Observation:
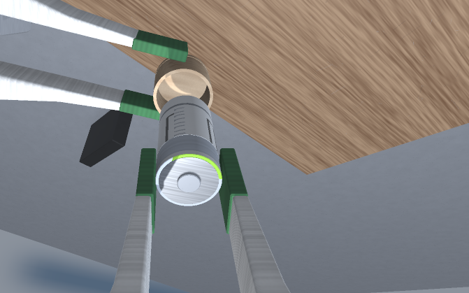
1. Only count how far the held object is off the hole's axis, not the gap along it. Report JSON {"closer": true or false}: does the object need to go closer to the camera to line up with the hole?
{"closer": true}

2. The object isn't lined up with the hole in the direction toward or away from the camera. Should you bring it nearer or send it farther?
Nearer

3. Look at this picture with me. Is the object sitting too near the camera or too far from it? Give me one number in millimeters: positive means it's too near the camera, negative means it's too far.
-6 mm
